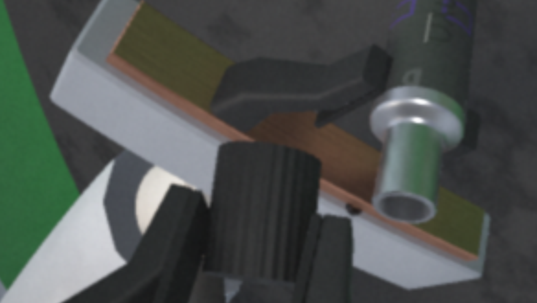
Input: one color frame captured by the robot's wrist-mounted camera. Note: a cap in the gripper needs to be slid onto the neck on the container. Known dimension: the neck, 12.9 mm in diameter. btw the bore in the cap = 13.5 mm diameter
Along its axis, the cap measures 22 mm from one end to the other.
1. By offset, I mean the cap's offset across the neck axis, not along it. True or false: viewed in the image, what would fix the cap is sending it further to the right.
True
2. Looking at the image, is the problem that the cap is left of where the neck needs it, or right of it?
It's left of it.
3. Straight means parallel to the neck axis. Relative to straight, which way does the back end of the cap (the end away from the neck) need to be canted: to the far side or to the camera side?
Camera side
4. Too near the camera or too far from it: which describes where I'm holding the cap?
Too near the camera.
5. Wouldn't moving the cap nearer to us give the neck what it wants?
No
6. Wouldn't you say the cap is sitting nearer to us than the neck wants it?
Yes
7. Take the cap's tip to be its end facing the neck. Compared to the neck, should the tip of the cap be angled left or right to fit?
Right.
